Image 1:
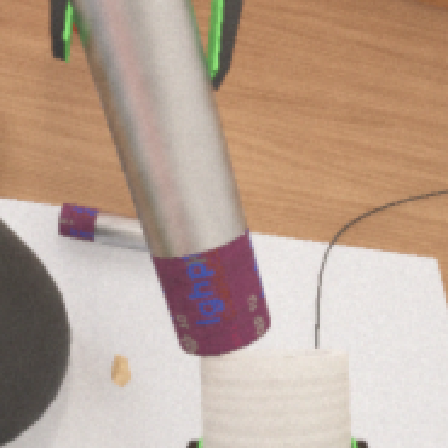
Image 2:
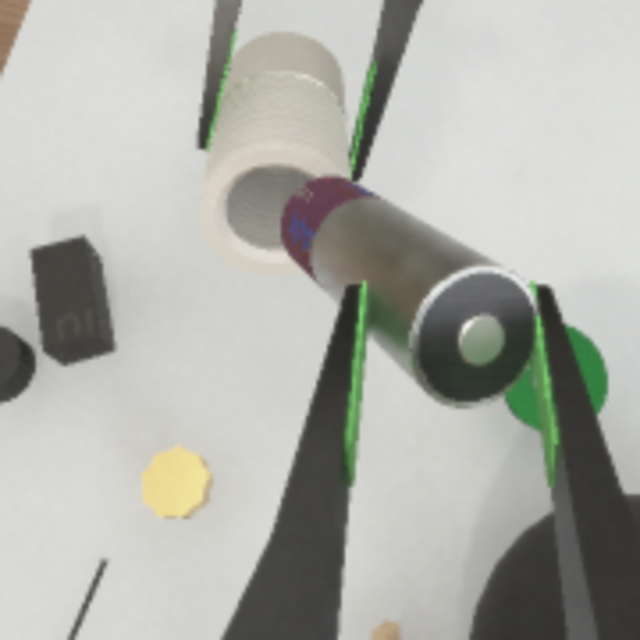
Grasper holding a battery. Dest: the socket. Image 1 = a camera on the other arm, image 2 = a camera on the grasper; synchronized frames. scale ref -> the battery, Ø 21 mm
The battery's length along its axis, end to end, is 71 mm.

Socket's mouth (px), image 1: (273, 353)
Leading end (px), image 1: (225, 332)
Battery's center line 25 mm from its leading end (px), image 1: (195, 226)
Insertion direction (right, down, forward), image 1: [0.03, 1.00, -0.02]
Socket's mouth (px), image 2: (276, 214)
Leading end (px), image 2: (327, 223)
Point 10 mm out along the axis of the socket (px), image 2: (274, 242)
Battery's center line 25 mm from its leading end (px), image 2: (368, 254)
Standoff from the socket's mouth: 5.3 mm
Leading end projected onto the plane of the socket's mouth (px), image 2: (327, 209)
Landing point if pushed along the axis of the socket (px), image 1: (226, 356)
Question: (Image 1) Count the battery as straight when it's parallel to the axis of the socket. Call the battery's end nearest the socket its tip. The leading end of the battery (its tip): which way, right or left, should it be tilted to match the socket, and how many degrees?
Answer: Left, 12°
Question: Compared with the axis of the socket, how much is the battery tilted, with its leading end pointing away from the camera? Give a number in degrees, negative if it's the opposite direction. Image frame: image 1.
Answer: +24
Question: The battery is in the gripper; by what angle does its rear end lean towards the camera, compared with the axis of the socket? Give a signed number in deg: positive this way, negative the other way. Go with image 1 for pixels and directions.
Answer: +24
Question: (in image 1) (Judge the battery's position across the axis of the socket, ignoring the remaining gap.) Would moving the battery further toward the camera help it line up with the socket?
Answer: No
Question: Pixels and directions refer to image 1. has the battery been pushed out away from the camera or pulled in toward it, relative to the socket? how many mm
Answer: pulled in toward the camera, 3.5 mm
